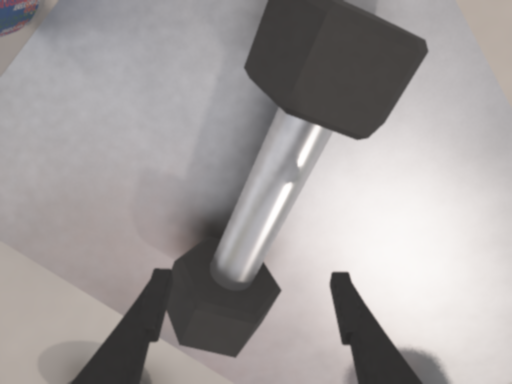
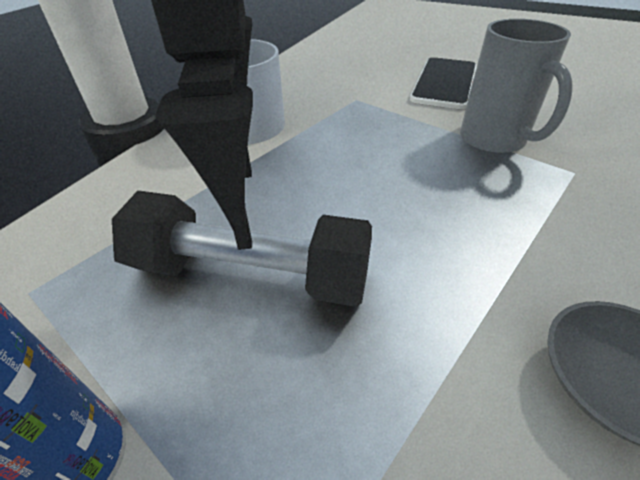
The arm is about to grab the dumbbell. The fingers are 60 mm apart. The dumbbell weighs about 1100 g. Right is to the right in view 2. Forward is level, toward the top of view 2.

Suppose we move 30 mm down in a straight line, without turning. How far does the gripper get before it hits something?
All the way
